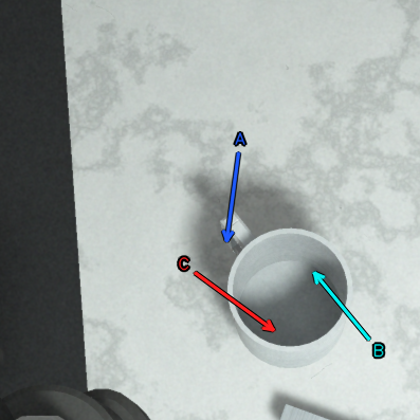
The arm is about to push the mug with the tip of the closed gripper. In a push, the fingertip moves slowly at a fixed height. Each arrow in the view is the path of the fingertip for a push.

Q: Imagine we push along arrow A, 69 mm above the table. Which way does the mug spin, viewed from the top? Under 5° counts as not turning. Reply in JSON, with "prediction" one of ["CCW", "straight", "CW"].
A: {"prediction": "CCW"}

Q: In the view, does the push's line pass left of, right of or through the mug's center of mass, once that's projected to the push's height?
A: Left of it

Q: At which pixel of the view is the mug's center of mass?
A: (284, 296)

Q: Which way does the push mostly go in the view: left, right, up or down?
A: down
